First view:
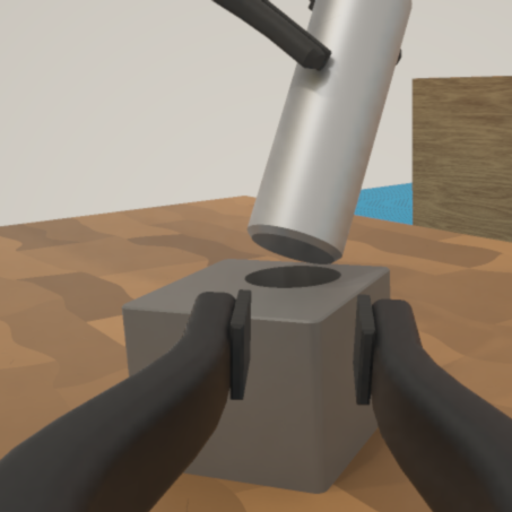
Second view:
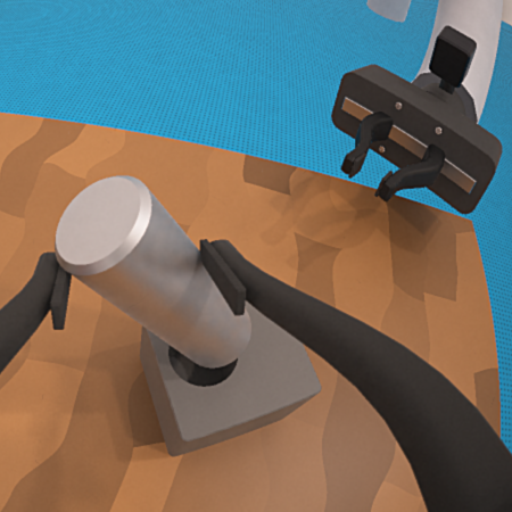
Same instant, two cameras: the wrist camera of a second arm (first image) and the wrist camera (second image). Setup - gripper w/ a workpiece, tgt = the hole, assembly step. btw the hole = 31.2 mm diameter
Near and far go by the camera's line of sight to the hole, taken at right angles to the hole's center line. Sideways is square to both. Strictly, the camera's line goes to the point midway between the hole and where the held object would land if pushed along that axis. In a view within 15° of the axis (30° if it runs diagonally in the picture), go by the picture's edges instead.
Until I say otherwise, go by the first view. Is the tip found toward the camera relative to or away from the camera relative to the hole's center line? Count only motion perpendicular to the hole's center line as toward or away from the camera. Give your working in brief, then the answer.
The first view: tip at [292, 249], hole at [292, 276]
The second view: tip at [217, 333], hole at [203, 352]
Let g be the gap along the axis, d the offset away from the first view's camera, and s the offset to the right in the first view
s ≈ 0.4 mm
In the first view it looks 8.4 mm out along the axis: 0.97 g + 0.23 d = 8.4
In the second view it looks 9.7 mm out along the axis: 0.4 g - 0.84 d + 0.37 s = 9.7
Solving: g = 10.2 mm, d = -6.5 mm
Answer: Toward

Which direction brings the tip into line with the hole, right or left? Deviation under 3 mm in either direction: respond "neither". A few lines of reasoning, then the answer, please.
Tip at [292, 249], hole at [292, 276]
Gap along the axis ≈ 10.1 mm
Pushed straight in, it lands at [294, 280]
Its miss has a component of 1.1 px right
Scale that way ≈ 3.15 px/mm
Offset = 1.1 / 3.15 = 0.3 mm
Answer: neither

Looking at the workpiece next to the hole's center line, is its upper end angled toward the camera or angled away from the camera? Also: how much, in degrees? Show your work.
If it were straight, the workpiece would be seen about 79° from end-on
It's seen about 104° from end-on
Its upper end leans 104 - 79 = 25° away from the camera, so its tip points toward the camera
Answer: 25 deg away

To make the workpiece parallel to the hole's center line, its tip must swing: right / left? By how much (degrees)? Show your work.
Tip at [292, 249]
50 mm back along its center line: [335, 102]
If it were straight, that would be at [285, 82]
The difference has a component of 50.8 px right
At about 3.26 px/mm, that's 50.8 / 3.26 = 15.6 mm
Its upper end leans asin(15.6 / 50) = 18° that way, so its tip points left
Answer: 18 deg right
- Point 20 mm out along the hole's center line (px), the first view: [290, 214]
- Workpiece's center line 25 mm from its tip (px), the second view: [195, 312]
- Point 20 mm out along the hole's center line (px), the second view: [211, 334]
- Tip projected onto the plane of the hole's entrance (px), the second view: [213, 343]

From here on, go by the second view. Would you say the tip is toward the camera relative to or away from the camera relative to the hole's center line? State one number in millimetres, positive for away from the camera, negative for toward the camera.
6.2

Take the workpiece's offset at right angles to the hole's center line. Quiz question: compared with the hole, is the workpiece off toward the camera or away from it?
Away from it
